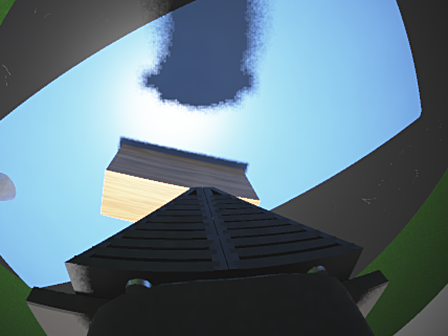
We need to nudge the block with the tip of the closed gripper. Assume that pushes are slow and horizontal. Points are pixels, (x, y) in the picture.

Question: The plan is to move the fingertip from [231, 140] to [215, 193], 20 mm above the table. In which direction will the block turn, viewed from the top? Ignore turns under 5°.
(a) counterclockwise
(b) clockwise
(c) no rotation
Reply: b
